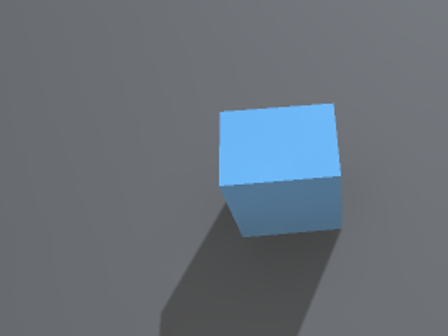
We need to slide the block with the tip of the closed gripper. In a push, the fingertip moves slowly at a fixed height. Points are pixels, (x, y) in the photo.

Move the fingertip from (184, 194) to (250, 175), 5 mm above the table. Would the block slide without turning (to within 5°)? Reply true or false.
false
